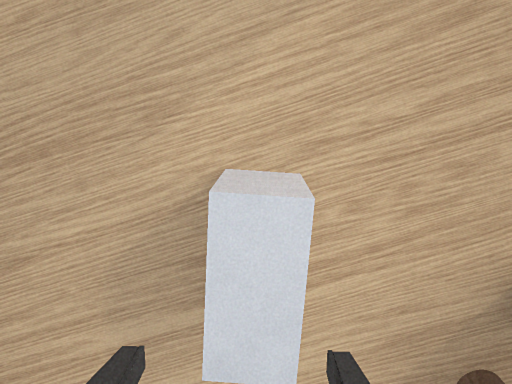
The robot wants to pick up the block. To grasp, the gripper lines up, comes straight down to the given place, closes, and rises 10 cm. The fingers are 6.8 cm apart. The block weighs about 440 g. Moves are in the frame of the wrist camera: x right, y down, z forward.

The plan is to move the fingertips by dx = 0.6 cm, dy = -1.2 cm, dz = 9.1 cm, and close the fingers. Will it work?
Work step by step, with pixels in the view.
Open fingertips: (199, 270) and (308, 272)
Their height above the table: 5.1 cm
Way in: clear.
The fingers overlap it by 2.9 cm from their tips.
Width at the pads: 5.4 cm
Once gripped, the pads press on it head-on.
Weight: about 440 g
Center of mass: (256, 265), 0.2 cm horizontally from the middle of where it's gripped
The pads can hold that.
Answer: Yes
